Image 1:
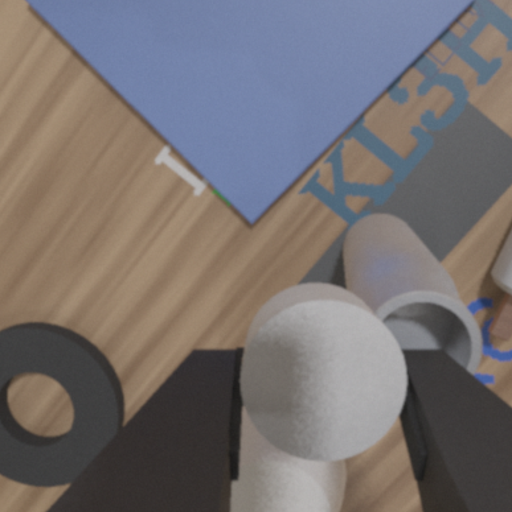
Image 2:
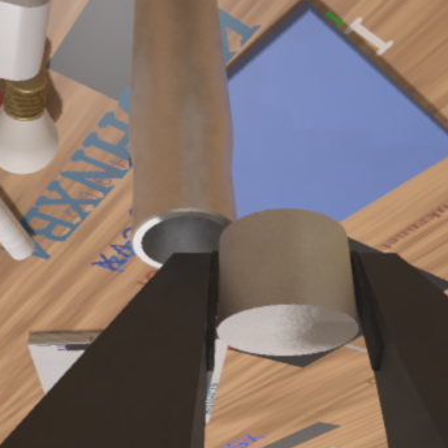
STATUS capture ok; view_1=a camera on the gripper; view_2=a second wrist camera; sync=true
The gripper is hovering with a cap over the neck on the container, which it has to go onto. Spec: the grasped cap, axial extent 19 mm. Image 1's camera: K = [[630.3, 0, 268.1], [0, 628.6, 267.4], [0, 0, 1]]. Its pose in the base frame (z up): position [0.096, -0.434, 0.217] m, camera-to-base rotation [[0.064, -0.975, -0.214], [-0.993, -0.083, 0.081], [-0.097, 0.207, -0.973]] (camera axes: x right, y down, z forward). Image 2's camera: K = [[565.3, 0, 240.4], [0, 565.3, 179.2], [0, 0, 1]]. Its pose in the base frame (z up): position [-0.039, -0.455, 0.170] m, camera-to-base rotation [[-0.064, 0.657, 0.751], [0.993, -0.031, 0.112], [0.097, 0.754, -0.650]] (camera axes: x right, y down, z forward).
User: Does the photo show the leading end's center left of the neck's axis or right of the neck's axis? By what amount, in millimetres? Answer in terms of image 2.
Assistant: 19.8 mm right
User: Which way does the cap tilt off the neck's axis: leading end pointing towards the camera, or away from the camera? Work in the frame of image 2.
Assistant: Towards
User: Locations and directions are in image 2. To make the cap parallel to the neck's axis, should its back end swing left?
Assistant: No
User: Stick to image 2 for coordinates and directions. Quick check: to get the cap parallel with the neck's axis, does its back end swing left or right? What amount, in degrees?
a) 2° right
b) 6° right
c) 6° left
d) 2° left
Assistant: b
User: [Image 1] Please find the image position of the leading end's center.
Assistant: (314, 351)
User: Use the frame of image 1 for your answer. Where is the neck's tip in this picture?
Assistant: (421, 349)
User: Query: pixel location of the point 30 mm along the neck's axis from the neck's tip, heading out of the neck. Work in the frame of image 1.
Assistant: (451, 420)
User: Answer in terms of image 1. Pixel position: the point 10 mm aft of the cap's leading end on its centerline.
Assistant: (318, 366)
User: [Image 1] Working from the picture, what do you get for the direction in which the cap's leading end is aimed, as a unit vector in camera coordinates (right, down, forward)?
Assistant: [0.00, -0.12, 0.99]
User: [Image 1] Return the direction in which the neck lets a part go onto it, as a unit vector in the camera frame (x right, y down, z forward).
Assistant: [0.10, -0.21, 0.97]
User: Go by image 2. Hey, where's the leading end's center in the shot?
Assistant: (282, 241)
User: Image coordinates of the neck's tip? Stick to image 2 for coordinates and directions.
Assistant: (186, 243)
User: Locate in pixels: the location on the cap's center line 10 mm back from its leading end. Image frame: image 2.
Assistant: (285, 286)
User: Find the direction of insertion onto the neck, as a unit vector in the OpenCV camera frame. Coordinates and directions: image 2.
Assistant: [-0.10, -0.75, 0.65]
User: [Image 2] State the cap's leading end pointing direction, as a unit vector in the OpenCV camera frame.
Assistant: [0.00, -0.81, 0.58]
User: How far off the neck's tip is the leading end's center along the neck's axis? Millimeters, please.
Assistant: 1.8 mm
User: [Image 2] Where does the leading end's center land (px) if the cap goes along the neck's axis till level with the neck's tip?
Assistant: (281, 234)
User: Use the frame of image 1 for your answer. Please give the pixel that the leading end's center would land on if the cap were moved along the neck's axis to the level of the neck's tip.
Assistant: (314, 348)
